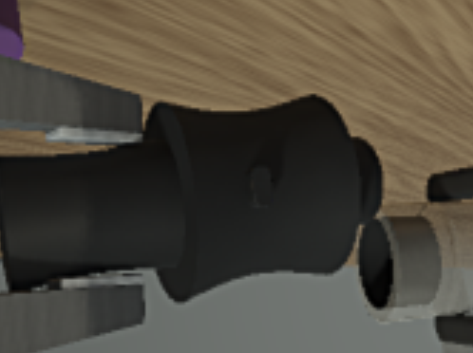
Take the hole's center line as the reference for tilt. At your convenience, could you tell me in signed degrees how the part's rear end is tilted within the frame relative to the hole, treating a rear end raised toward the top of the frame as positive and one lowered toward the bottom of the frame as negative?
-4°
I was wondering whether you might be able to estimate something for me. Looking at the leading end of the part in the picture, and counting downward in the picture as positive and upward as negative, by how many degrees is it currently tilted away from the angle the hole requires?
-4°
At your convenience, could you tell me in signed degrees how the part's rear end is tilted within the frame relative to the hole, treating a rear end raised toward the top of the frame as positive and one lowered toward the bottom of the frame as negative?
-4°
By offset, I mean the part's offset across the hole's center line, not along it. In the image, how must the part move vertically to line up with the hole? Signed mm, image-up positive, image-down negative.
-15.0 mm
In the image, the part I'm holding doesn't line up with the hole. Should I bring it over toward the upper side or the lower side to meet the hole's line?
lower
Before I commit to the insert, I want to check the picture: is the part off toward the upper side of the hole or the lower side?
It's off toward the upper side in the picture.
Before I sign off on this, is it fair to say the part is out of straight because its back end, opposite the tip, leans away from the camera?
No
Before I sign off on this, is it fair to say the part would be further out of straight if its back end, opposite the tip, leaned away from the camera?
No
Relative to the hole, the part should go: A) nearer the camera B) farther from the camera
B
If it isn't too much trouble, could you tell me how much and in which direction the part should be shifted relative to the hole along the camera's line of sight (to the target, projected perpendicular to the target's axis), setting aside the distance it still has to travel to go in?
3.6 mm away from the camera
